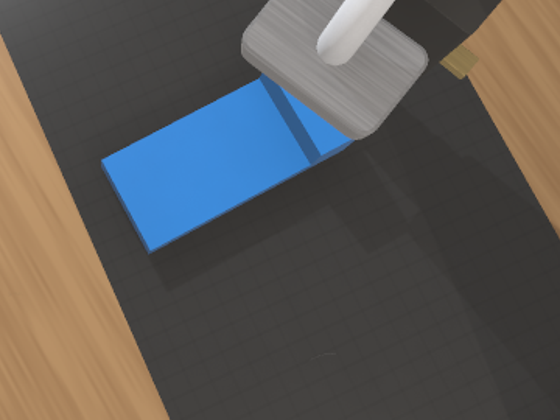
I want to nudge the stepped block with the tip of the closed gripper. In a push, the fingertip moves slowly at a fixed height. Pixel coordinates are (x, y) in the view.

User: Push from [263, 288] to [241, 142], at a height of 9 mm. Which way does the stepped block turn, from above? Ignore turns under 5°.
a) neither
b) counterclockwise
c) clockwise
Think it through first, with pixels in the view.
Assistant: In the view, it goes mostly up.
The center of mass is at [242, 144].
The push's line passes through the center of mass.
Pushing up, through the center of mass, slides it with almost no turn.
Answer: a
